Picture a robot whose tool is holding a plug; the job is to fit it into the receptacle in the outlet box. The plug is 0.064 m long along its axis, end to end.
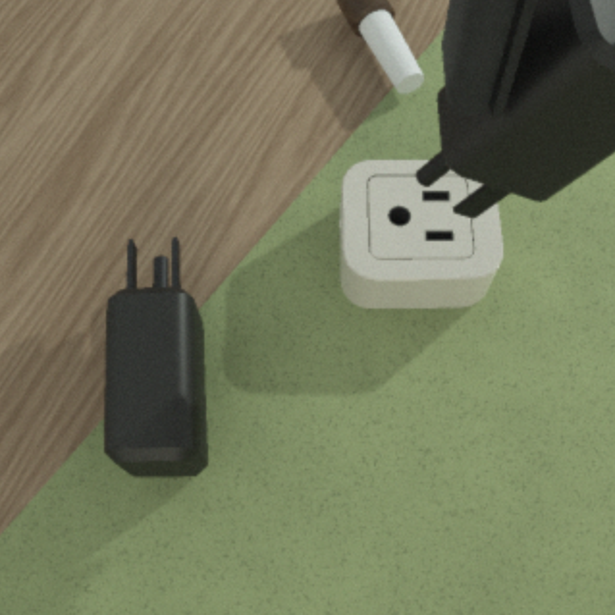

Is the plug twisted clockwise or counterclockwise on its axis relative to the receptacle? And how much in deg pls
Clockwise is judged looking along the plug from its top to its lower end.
1° clockwise
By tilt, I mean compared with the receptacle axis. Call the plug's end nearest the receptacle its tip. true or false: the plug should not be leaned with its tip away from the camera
false
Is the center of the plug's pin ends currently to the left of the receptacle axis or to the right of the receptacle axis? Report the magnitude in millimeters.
3.9 mm right
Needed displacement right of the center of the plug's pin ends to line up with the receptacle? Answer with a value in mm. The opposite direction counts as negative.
-3.9
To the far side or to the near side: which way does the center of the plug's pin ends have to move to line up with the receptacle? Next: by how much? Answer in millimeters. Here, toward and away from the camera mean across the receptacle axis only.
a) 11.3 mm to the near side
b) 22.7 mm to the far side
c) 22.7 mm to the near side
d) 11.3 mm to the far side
d
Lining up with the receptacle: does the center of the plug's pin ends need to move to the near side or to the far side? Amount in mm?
11.3 mm to the far side
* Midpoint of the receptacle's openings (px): (419, 215)
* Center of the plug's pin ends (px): (443, 185)
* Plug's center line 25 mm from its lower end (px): (510, 132)
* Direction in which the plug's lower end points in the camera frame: [-0.50, 0.51, 0.70]
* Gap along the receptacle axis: 38.1 mm
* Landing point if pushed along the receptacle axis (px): (424, 253)
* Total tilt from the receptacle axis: 28°
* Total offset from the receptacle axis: 12.0 mm
